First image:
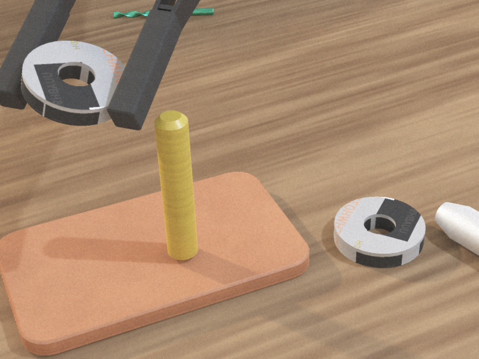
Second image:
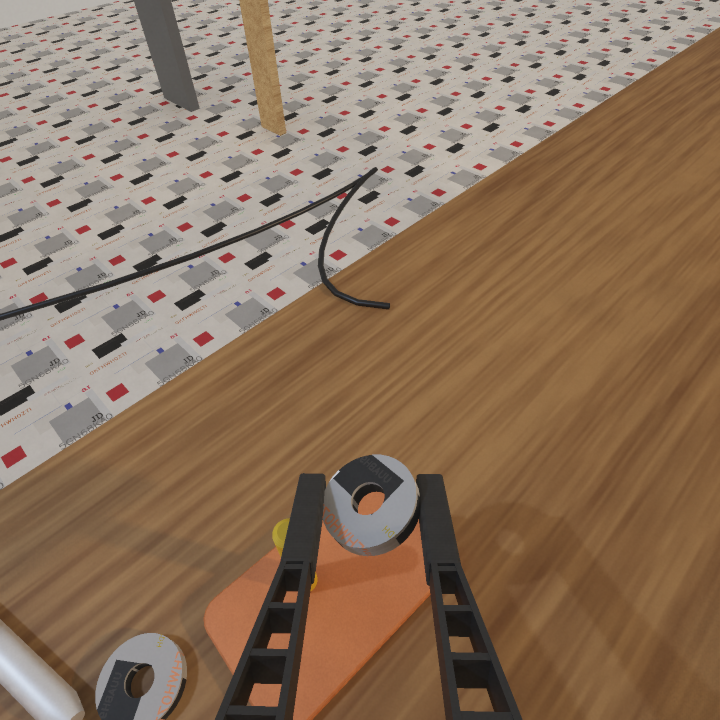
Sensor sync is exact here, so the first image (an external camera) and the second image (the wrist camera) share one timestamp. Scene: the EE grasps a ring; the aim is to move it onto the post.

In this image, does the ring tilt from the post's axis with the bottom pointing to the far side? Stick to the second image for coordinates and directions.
No
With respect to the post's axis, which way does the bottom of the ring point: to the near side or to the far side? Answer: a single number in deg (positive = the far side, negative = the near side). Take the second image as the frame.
-7
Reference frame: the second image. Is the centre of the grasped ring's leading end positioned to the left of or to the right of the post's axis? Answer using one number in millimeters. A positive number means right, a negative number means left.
31.1
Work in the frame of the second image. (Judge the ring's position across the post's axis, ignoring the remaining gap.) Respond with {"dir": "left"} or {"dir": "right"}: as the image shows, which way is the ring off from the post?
{"dir": "right"}
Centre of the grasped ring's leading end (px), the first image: (74, 90)
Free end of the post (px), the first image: (170, 115)
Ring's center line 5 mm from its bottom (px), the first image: (76, 78)
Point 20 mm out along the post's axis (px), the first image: (165, 60)
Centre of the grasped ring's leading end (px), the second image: (374, 507)
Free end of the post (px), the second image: (286, 531)
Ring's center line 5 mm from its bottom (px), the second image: (369, 500)
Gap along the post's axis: 7.3 mm
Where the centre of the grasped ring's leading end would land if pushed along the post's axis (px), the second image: (374, 516)
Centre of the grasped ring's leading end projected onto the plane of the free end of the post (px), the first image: (77, 110)
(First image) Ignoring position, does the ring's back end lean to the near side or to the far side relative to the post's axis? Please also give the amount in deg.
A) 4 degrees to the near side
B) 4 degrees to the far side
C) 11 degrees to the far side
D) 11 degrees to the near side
D
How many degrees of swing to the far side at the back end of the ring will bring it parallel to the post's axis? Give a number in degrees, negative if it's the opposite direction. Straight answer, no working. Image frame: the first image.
11
